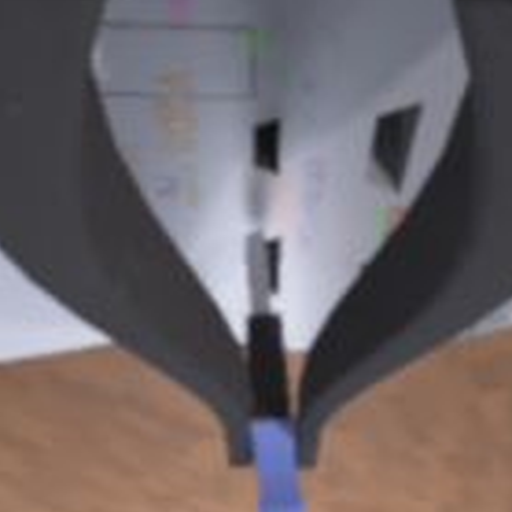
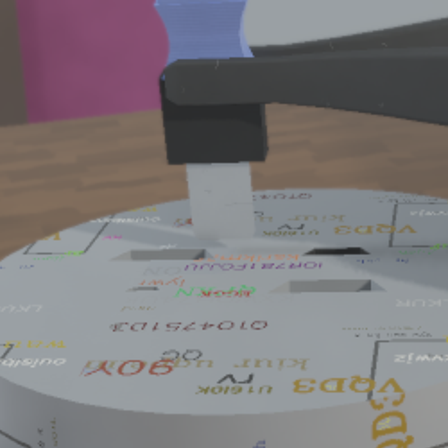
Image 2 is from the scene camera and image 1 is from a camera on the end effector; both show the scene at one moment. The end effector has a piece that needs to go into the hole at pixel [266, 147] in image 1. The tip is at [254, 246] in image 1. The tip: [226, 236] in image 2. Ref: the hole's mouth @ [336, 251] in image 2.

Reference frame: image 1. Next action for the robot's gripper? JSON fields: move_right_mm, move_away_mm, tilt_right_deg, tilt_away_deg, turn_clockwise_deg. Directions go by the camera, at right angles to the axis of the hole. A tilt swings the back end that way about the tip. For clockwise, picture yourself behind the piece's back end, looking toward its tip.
{"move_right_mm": 1.3, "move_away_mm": -19.0, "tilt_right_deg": -7, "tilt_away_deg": 0, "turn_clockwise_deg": 1}
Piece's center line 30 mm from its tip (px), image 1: [272, 440]
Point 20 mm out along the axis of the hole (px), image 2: [330, 136]
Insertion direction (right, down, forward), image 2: [0.06, 0.97, 0.22]
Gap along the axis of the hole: 2.6 mm
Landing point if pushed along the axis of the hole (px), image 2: [227, 250]
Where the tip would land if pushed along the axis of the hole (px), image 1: [254, 230]
